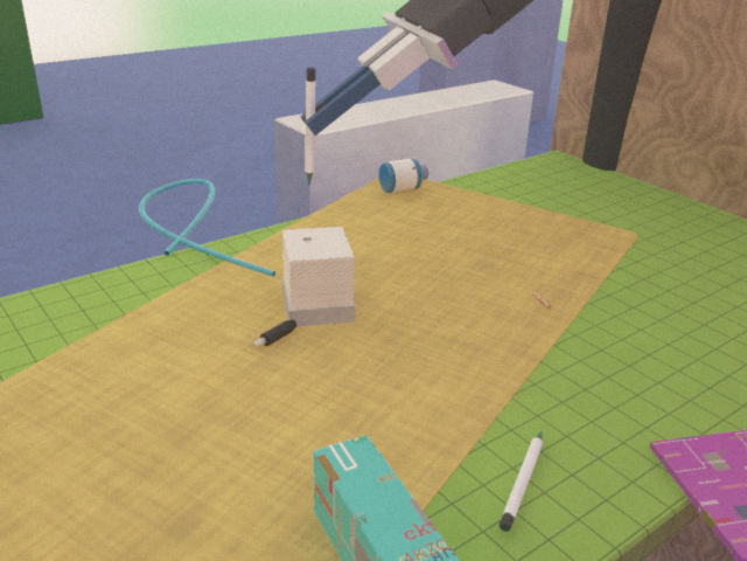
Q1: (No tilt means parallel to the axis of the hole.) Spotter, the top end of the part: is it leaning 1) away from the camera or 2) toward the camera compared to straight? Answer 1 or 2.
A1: 2

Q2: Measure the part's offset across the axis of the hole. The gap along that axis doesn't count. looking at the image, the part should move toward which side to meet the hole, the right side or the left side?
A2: the left side
